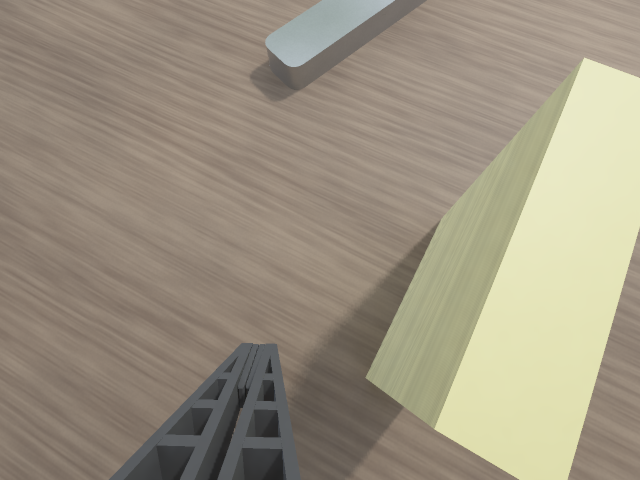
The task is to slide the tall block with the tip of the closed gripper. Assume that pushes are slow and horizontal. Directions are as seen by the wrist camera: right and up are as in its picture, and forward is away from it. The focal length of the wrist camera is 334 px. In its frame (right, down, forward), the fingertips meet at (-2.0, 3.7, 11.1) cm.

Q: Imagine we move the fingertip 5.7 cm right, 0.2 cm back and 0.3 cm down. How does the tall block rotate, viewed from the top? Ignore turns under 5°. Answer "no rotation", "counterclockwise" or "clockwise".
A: counterclockwise

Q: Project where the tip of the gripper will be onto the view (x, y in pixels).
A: (433, 365)

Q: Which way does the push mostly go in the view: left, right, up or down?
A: right

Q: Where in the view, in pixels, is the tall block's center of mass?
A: (468, 283)
